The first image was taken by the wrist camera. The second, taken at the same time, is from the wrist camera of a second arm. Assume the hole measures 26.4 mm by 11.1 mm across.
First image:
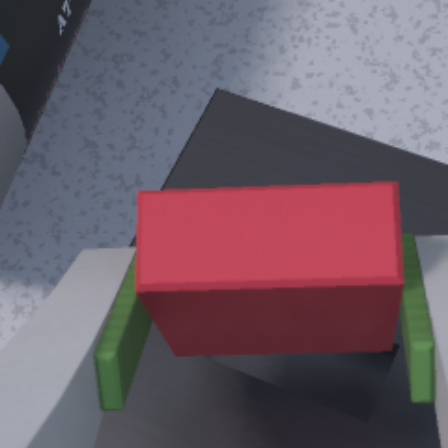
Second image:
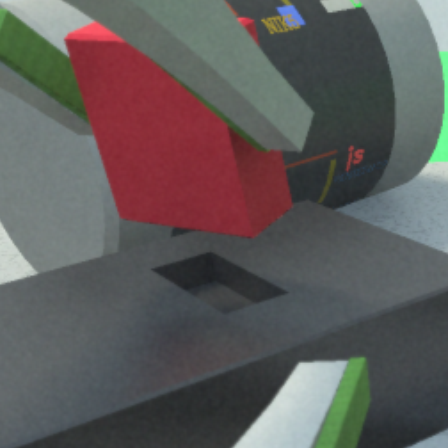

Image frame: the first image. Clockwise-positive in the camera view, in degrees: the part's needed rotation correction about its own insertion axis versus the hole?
25°
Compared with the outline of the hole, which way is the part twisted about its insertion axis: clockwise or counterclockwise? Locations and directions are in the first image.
It's twisted counterclockwise.
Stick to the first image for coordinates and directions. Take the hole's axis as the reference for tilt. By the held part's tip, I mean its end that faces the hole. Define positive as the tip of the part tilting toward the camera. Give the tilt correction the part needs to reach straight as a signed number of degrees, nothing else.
8
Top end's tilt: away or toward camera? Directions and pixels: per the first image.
toward
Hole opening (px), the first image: [288, 345]
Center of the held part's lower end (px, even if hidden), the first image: [282, 312]
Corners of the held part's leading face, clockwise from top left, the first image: [182, 279], [382, 273], [385, 347], [181, 352]
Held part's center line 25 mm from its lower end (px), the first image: [269, 248]
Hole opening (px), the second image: [217, 280]
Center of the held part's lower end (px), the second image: [206, 215]
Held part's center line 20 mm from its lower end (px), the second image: [173, 90]
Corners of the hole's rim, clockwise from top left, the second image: [150, 269], [211, 251], [289, 292], [224, 314]
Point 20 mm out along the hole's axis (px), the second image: [196, 157]
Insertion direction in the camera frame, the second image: [0.06, 0.90, 0.42]
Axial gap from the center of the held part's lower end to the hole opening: 10.8 mm
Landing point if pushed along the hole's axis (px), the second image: [216, 280]
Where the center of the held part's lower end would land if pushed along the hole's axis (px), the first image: [287, 345]
